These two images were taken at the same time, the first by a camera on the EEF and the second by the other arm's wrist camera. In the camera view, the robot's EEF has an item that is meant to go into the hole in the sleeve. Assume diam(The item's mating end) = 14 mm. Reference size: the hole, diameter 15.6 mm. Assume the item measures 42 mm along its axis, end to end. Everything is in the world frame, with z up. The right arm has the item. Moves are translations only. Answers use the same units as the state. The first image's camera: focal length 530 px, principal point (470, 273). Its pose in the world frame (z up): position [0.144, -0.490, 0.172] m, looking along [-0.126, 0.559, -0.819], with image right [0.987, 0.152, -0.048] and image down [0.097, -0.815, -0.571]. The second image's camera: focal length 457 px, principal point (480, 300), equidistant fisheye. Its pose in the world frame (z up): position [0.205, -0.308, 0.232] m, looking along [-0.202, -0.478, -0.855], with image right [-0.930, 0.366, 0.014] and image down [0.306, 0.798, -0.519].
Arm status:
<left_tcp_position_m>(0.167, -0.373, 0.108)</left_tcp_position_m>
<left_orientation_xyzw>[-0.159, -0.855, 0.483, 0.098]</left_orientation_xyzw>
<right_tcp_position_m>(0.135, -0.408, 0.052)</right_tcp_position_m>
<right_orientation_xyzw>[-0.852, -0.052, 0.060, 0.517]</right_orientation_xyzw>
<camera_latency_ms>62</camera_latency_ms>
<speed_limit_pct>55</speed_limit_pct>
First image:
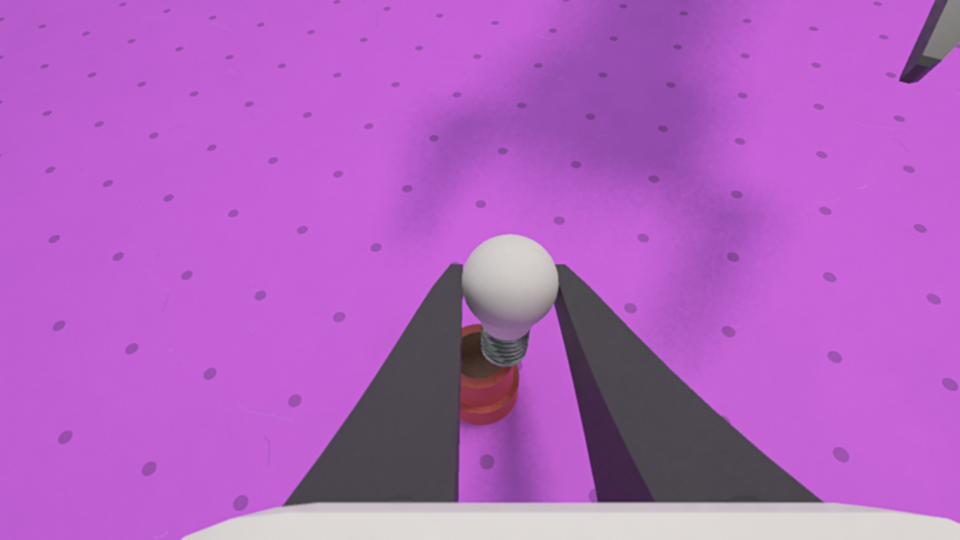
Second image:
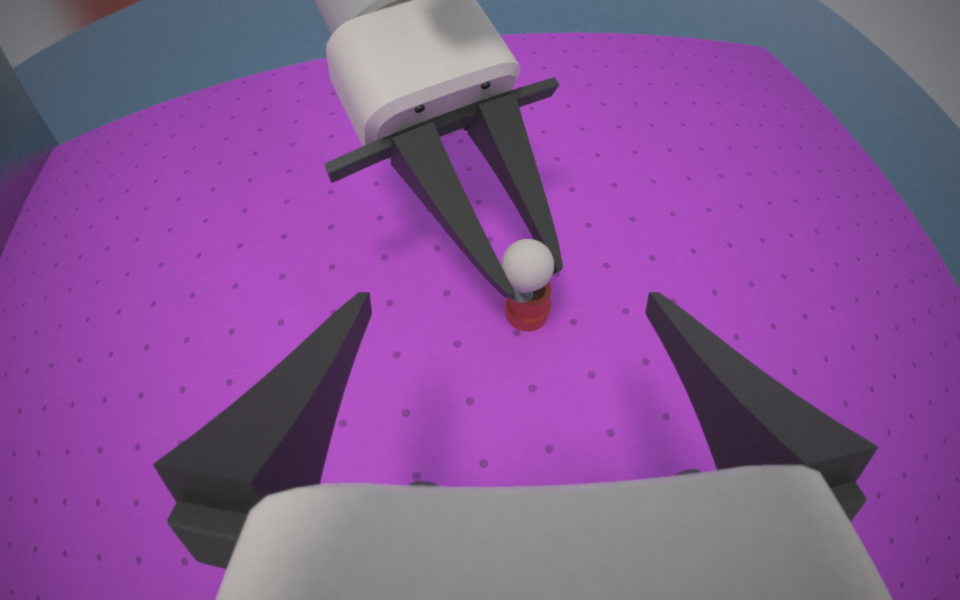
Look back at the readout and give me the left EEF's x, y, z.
(0.167, -0.373, 0.108)
